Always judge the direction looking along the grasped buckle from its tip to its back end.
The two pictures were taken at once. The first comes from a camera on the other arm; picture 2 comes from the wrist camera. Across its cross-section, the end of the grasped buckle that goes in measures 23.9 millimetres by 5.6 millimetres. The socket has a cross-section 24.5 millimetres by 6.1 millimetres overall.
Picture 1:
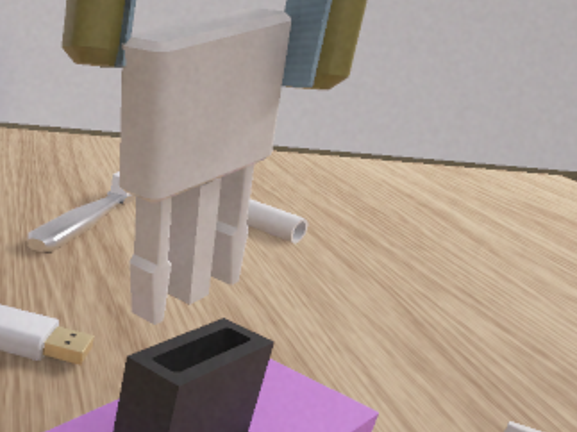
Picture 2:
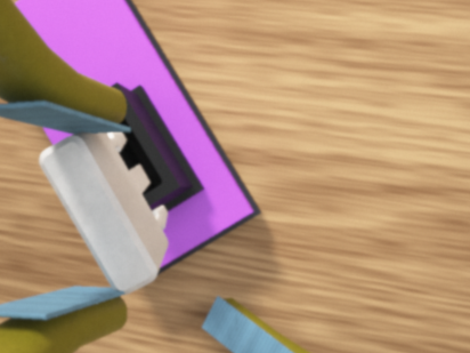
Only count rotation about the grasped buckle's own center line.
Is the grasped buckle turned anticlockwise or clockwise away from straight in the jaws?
Clockwise
